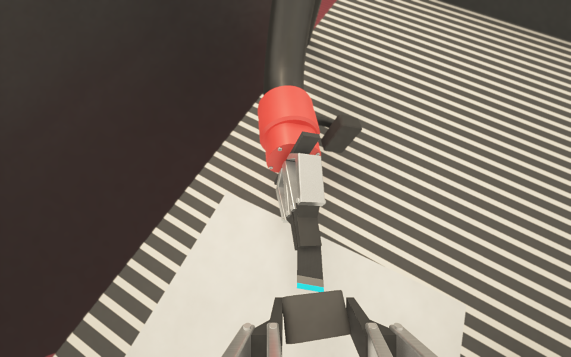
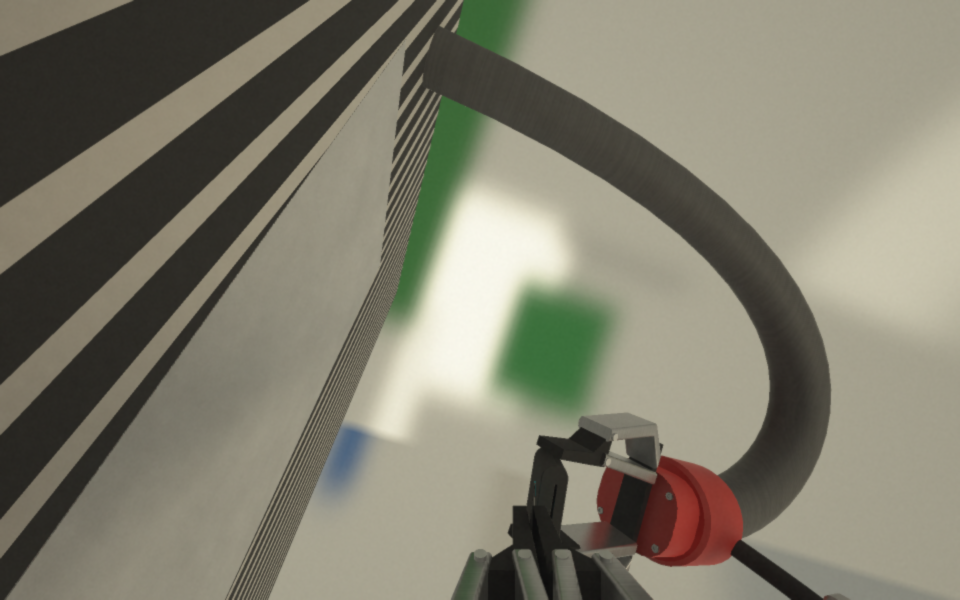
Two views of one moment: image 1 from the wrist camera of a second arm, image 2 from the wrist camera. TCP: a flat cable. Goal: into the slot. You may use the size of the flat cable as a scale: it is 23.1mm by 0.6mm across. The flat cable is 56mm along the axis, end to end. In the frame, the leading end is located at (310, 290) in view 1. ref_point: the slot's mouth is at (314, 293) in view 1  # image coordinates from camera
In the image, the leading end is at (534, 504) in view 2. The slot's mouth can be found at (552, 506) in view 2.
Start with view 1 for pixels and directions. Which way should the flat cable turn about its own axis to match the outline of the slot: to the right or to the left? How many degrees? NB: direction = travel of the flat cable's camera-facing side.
7° left
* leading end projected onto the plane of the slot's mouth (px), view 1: (311, 294)
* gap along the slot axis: 2.8 mm
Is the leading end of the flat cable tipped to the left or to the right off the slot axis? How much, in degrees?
8° left
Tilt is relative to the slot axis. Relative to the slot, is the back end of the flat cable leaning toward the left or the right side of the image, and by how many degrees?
Toward the right side, 8 degrees
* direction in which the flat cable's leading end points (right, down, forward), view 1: [-0.05, 0.70, -0.71]
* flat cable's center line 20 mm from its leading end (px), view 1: (309, 265)
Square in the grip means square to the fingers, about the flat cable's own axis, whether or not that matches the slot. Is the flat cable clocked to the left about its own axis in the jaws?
yes
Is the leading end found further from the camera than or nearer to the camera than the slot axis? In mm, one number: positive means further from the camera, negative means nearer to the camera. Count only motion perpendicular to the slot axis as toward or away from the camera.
+10.3
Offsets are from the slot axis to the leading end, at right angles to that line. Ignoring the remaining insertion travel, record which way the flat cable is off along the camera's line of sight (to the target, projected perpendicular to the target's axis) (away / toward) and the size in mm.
Away, 10.3 mm
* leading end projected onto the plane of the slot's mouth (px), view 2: (533, 501)
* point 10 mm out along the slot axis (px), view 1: (311, 278)
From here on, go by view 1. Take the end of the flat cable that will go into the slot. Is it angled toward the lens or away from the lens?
Toward the lens
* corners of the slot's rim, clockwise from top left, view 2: (555, 484), (557, 484), (550, 528), (548, 528)
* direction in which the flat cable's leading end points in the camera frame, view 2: [0.17, 0.24, 0.95]
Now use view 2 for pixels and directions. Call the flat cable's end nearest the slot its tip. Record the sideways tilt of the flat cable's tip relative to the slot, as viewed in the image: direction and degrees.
Right, 5°
